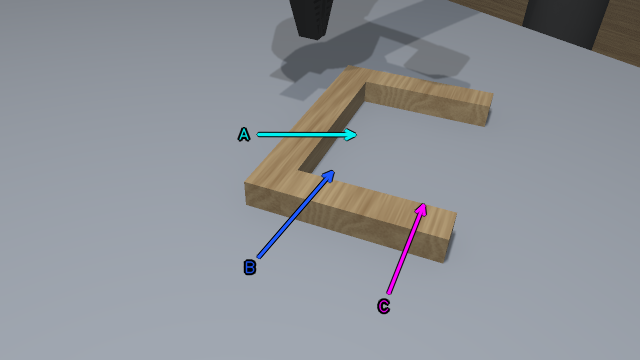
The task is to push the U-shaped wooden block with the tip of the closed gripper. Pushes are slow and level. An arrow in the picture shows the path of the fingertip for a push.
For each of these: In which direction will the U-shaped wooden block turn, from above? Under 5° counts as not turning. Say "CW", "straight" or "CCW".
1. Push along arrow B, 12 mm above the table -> straight
